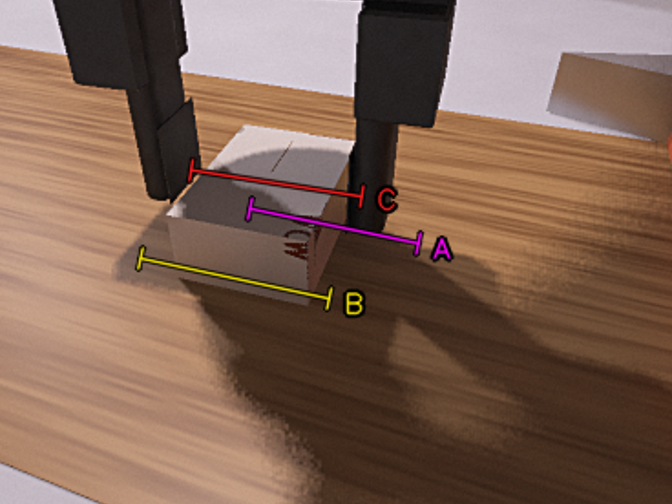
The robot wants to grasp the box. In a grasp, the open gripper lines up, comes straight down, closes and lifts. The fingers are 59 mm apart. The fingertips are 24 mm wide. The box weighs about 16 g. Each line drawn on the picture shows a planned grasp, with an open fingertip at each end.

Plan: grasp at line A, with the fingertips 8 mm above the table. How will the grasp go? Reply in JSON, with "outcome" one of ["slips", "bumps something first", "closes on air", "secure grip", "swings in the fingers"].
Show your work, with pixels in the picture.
Open fingertips: (250, 208) and (418, 243)
Way in: a finger hits the box at (229, 186).
Answer: {"outcome": "bumps something first"}
